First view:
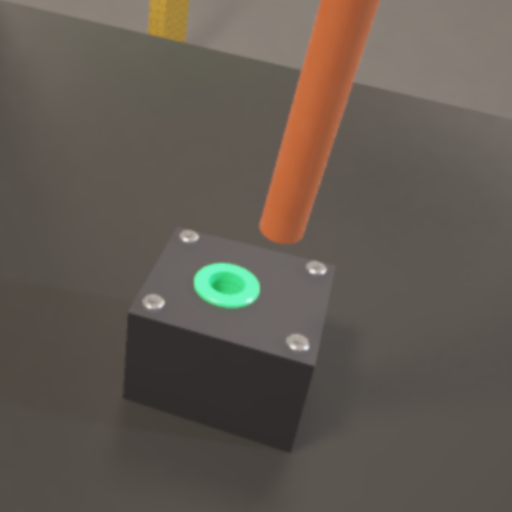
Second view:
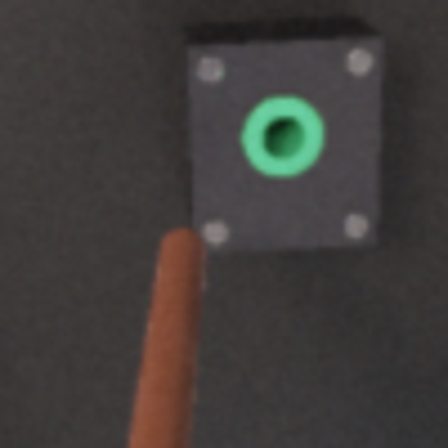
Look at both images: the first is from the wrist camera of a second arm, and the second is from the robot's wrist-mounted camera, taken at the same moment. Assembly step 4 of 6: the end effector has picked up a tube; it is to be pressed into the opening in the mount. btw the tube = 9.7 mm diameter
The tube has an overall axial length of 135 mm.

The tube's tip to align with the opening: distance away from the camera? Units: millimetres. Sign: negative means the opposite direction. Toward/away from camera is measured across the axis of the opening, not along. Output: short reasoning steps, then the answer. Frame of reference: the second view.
The second view: tip at (183, 249), opening at (283, 137)
The first view: tip at (281, 229), opening at (227, 282)
Let g be the gap along the axis, d the offset away from the second view's camera, and s the offset to the right in the second view
s ≈ -28.8 mm
In the second view it looks 11.9 mm out along the axis: 0.26 g + 0.95 d + 0.18 s = 11.9
In the first view it looks 13.9 mm out along the axis: 0.79 g + 0.06 d + 0.61 s = 13.9
Solving: g = 39.3 mm, d = 7.2 mm
So: -7.2
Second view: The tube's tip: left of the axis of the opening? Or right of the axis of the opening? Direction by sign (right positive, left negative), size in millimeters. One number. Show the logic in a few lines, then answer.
Tip at (183, 249), opening at (283, 137)
Gap along the axis ≈ 39.5 mm
Pushed straight in, it lands at (177, 198)
Its miss has a component of 118.7 px left
Scale that way ≈ 4.12 px/mm
Offset = 118.7 / 4.12 = 28.8 mm
So: -28.8
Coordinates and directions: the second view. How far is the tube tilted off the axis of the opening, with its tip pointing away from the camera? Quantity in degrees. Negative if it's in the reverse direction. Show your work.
If it were straight, the tube would be seen about 19° from end-on
It's seen about 23° from end-on
Its tail end leans 23 - 19 = 4° away from the camera, so its tip points towards the camera
So: -4
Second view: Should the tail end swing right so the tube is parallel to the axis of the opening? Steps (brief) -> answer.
Tip at (183, 249)
50 mm back along its center line: (170, 358)
If it were straight, that would be at (193, 339)
The difference has a component of 28.2 px left
At about 5.53 px/mm, that's 28.2 / 5.53 = 5.1 mm
Its tail end leans asin(5.1 / 50) = 6° that way, so its tip points right
So: Yes
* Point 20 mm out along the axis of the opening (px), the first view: (236, 226)
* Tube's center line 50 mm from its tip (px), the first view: (344, 17)
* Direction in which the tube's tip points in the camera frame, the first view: [-0.08, 0.76, 0.64]
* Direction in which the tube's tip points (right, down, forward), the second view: [0.08, -0.47, 0.88]
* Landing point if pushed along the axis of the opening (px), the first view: (255, 355)
